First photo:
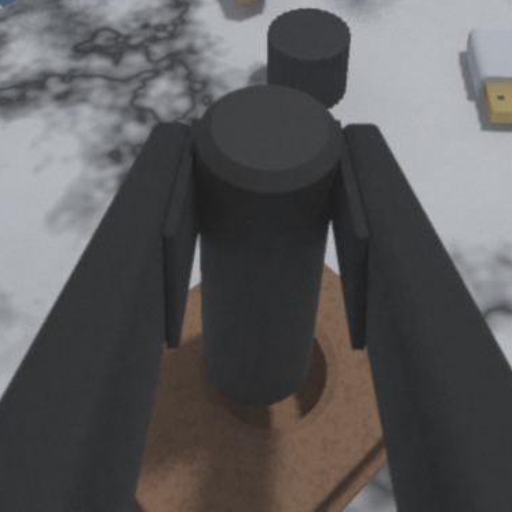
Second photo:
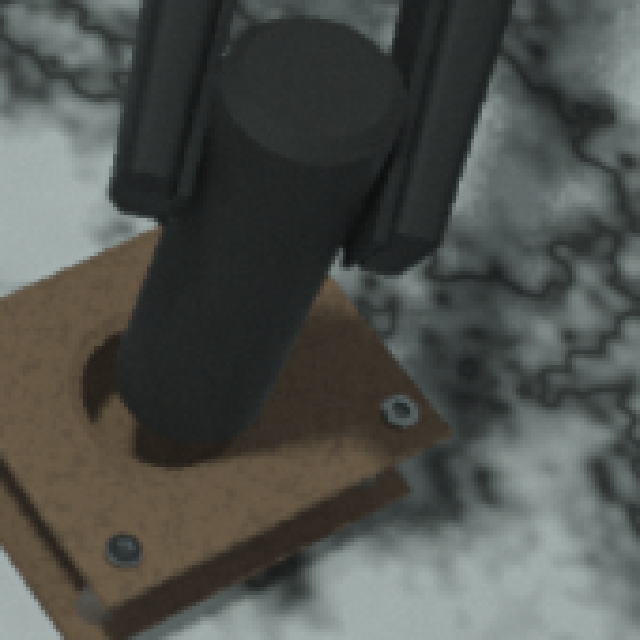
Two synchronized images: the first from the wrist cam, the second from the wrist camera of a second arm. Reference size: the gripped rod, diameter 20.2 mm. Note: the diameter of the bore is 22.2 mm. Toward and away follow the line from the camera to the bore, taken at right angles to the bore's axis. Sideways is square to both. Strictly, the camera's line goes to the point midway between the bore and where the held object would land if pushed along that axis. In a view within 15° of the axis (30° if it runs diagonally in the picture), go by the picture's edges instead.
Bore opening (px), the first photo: (268, 365)
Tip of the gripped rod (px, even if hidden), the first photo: (256, 357)
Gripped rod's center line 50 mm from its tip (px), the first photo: (266, 183)
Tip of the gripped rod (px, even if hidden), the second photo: (187, 386)
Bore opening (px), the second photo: (164, 391)
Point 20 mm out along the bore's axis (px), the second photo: (204, 308)
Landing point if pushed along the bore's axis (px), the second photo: (181, 396)
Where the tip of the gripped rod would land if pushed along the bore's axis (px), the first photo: (256, 364)
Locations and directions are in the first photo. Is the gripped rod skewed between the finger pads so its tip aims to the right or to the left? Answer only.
Left
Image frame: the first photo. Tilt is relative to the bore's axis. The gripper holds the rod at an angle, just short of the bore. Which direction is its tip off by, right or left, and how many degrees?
Left, 2 degrees
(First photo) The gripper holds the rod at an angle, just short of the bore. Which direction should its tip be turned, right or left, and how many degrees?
Right, 2 degrees
